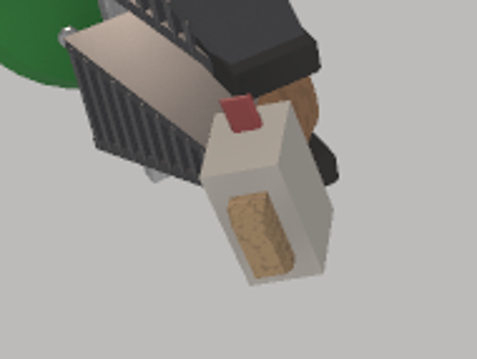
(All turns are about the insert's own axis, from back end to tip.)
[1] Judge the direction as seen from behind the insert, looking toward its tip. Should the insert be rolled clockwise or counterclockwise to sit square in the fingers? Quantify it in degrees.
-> Counterclockwise, 11°
